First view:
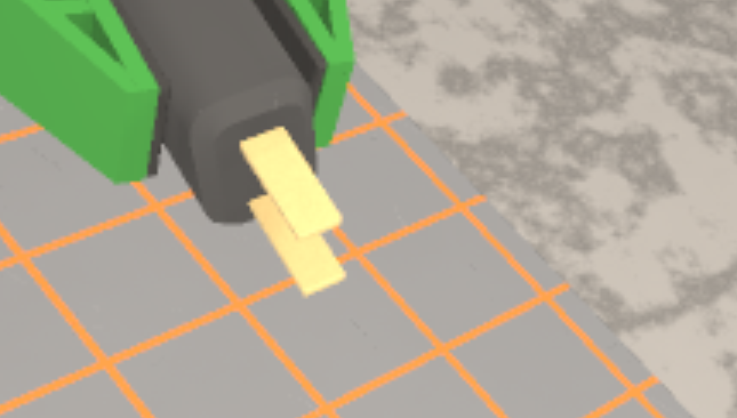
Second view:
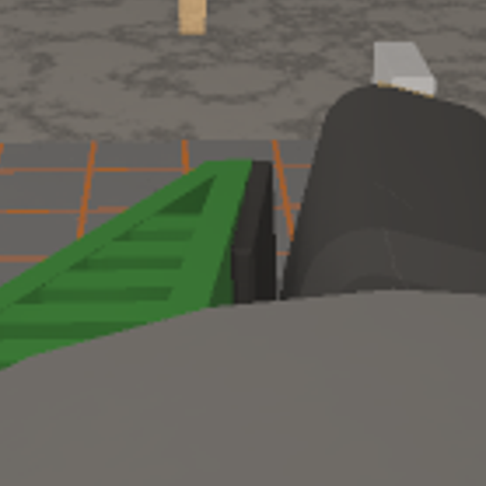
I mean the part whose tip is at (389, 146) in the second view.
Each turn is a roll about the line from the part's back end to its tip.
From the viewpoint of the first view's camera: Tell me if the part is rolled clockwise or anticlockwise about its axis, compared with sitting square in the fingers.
anticlockwise
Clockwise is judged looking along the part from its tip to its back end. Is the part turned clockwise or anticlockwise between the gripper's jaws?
anticlockwise
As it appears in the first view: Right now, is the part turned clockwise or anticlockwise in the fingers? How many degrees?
16° anticlockwise
